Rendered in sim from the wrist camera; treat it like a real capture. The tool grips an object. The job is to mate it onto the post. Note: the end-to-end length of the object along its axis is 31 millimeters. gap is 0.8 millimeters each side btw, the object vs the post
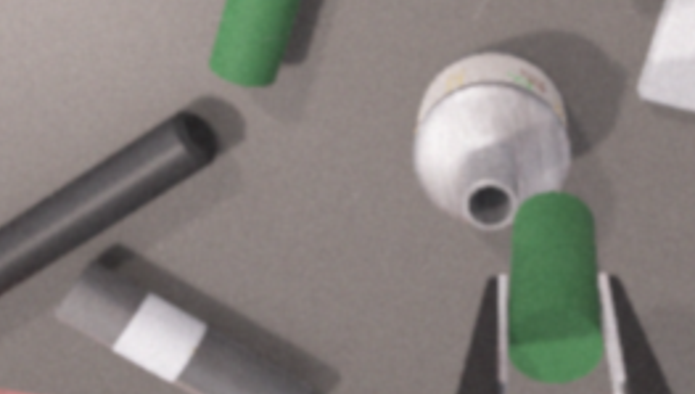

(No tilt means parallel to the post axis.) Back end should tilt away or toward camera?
toward
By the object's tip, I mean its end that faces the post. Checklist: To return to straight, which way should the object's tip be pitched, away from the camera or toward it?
The tip should be pitched 6.1° away from the camera.
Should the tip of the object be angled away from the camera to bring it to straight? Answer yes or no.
yes
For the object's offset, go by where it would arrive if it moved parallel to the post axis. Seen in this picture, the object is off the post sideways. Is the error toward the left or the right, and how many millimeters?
Toward the right, 12 mm
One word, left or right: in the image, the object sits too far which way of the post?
right
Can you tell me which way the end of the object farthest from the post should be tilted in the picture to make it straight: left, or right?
Right
